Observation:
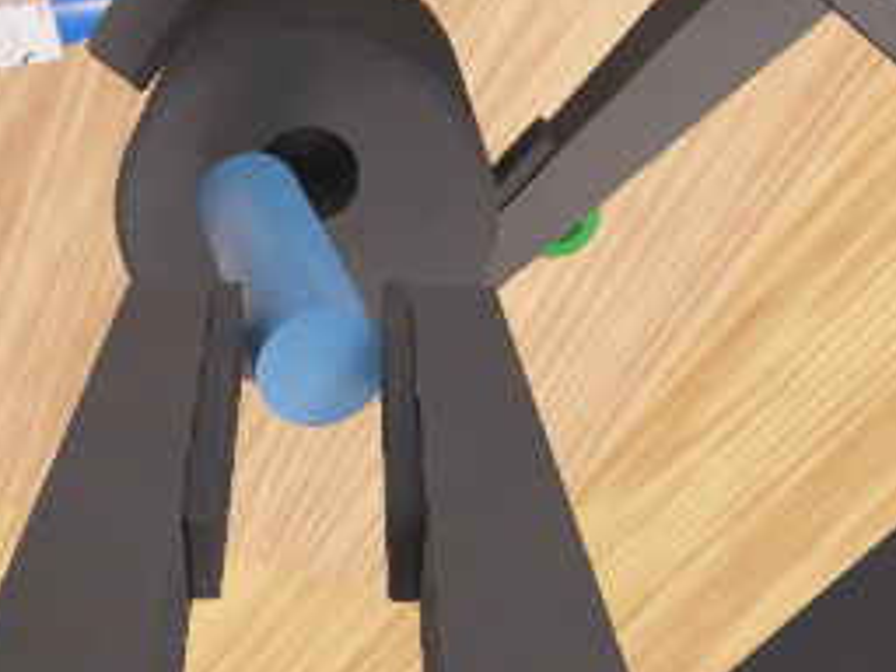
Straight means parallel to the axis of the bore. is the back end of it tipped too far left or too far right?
right

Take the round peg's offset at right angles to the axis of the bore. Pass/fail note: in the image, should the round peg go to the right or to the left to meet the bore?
To the right

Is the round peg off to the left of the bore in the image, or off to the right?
It's off to the left.

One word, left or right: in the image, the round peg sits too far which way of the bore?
left

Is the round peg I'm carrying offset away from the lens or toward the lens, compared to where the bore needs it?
It's offset away from the lens.

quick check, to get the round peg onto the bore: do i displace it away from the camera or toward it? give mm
toward the camera, 1.4 mm
